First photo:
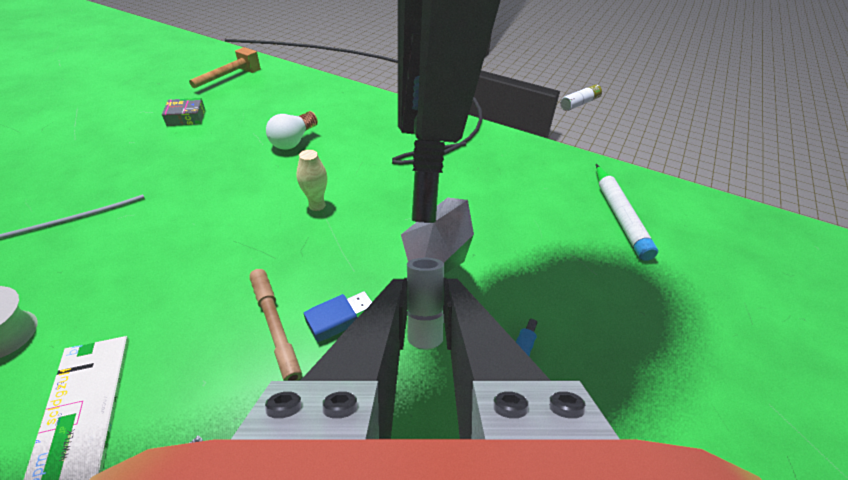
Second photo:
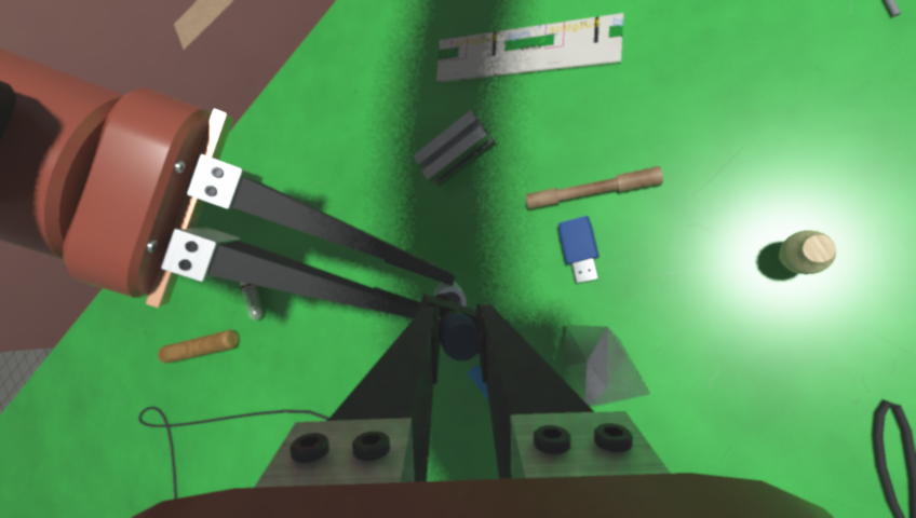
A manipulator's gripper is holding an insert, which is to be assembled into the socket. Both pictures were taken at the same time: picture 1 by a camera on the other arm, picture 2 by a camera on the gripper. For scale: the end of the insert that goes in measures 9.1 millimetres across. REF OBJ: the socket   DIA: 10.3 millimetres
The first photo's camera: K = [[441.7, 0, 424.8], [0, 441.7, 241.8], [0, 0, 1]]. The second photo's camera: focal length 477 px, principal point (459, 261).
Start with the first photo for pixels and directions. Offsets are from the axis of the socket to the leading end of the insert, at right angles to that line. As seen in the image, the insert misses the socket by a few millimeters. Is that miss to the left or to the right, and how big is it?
To the left, 1 mm
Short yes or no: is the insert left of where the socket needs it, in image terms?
Yes
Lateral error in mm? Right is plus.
-1 mm
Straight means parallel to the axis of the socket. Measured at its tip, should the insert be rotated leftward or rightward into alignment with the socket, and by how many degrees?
Rightward, 4°
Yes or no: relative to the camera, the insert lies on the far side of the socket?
No
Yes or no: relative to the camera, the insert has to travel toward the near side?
No
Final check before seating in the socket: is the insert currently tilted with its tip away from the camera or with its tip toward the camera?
It is tilted with its tip 9° toward the camera.
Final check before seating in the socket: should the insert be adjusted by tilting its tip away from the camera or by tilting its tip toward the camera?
It should be adjusted by tilting its tip 9° away from the camera.
